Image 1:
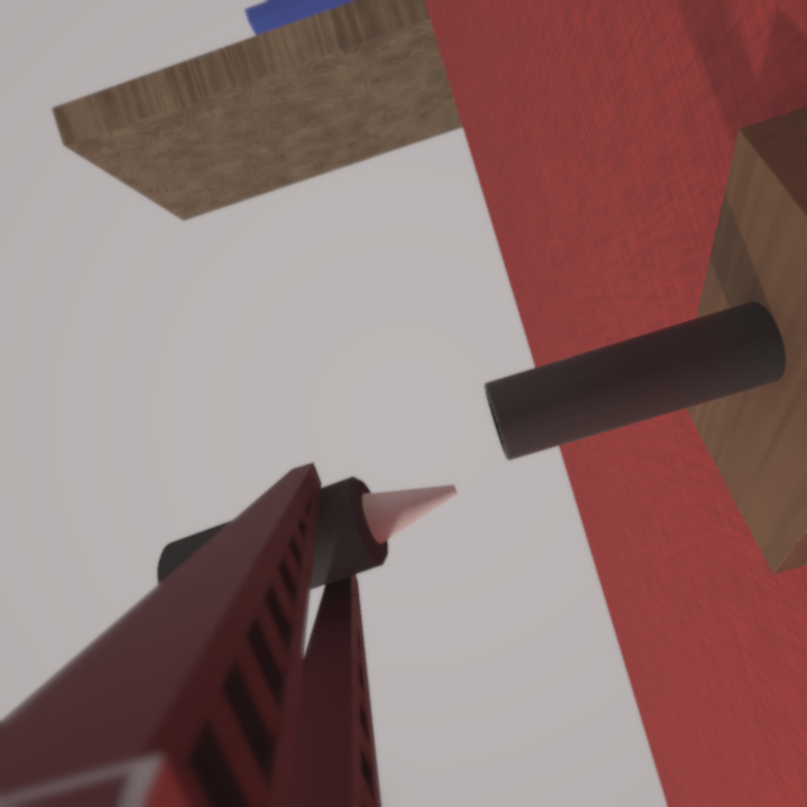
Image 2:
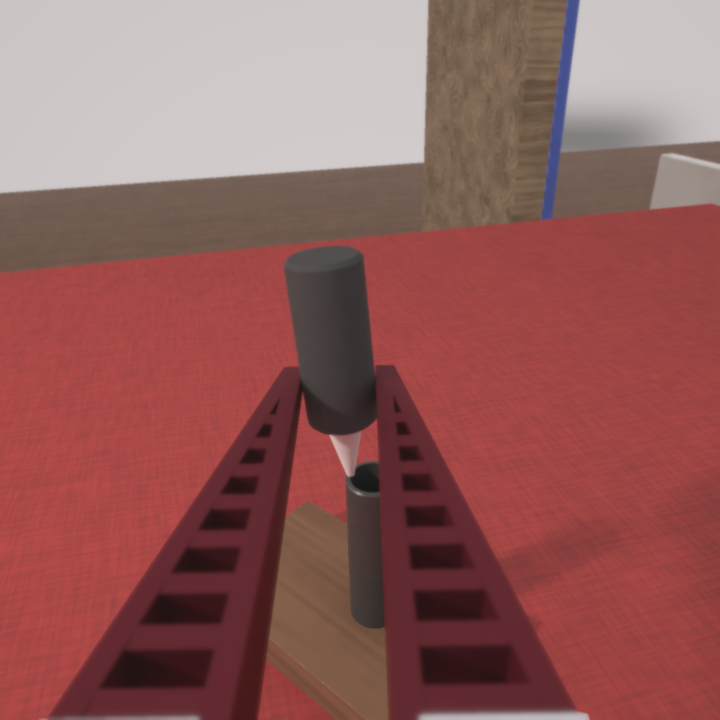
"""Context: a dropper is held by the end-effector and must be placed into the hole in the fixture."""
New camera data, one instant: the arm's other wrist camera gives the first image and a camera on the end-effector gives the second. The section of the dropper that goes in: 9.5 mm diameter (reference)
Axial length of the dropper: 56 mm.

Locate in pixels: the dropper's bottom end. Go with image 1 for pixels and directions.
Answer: [455, 489]
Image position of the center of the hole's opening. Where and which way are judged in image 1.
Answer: [495, 422]
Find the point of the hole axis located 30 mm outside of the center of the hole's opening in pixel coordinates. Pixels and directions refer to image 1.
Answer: [347, 466]
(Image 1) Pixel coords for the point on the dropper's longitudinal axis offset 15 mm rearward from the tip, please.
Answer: [377, 516]
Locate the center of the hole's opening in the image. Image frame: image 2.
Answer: [373, 477]
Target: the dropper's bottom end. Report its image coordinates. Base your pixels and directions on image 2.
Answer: [350, 474]
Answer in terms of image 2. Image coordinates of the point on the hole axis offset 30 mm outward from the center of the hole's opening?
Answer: [372, 382]
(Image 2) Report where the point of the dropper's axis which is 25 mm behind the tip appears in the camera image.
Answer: [339, 385]
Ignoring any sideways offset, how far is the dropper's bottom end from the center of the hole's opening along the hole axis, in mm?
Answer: 10.8 mm
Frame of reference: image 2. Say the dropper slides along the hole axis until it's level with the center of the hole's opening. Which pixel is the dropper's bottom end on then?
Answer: [351, 507]
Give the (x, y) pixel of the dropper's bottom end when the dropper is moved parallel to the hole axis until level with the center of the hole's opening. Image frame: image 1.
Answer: [513, 472]
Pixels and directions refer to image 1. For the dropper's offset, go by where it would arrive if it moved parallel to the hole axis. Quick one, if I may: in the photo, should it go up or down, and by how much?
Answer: Up, 9.8 mm
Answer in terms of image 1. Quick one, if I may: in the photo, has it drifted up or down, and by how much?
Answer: Down, 9.8 mm
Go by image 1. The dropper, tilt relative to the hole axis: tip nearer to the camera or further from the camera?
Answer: nearer
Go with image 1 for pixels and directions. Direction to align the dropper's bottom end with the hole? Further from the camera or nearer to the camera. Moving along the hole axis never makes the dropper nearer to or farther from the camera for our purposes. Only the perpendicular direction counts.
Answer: further
